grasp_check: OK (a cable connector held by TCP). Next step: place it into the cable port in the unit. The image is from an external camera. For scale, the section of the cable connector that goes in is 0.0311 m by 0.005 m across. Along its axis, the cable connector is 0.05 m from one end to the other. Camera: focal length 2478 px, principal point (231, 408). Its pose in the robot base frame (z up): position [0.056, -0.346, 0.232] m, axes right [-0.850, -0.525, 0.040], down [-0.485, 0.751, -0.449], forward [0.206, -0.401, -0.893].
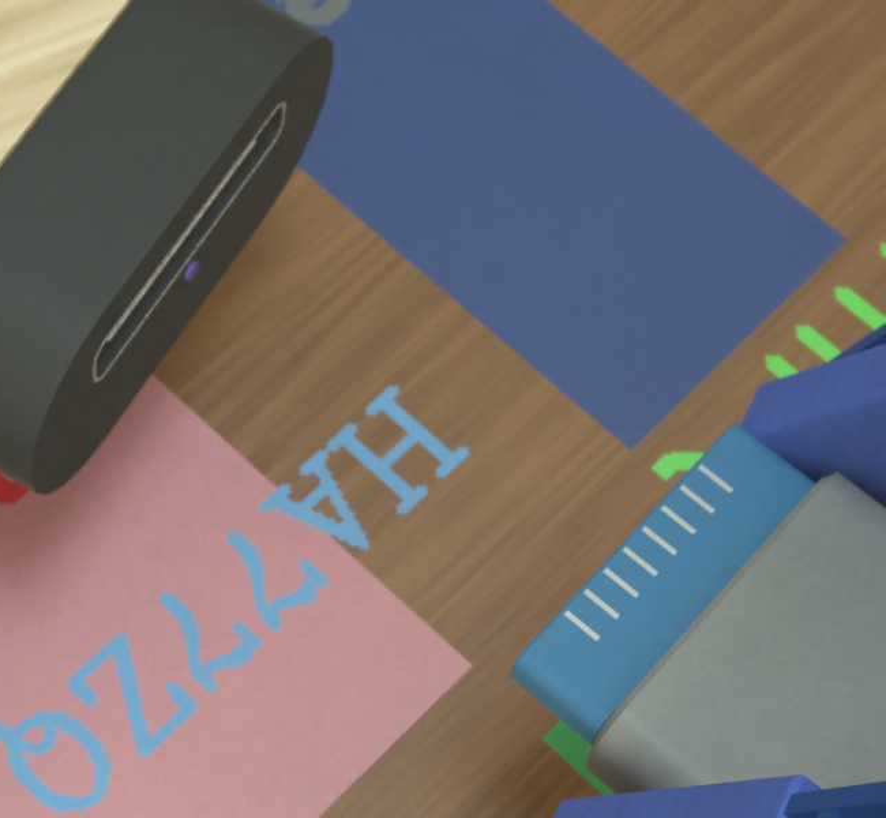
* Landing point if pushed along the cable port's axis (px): (163, 287)
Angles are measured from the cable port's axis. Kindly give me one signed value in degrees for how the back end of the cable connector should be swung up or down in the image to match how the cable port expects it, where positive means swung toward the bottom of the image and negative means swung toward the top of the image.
-9.2°
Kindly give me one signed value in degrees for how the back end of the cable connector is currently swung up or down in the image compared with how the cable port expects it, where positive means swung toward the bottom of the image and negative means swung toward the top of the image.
+9.2°
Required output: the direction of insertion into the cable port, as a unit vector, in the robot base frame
[1.00, 0.00, 0.00]
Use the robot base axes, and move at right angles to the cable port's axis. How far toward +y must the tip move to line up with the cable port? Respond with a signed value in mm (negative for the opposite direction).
-4.6
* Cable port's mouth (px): (191, 239)
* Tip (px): (623, 546)
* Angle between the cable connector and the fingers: 63.1°
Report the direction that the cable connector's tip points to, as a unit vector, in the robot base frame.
[0.98, -0.18, 0.00]
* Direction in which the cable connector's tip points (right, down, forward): [-0.74, -0.61, 0.28]
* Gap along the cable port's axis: 47.1 mm
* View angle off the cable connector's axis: 82.8°
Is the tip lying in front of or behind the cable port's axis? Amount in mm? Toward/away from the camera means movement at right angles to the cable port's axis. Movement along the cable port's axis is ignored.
0.3 mm in front
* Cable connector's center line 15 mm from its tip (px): (762, 657)
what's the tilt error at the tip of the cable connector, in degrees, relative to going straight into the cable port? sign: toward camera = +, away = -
-5.0°
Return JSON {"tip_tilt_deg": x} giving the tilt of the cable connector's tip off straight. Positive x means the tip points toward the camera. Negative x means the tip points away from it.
{"tip_tilt_deg": -5.0}
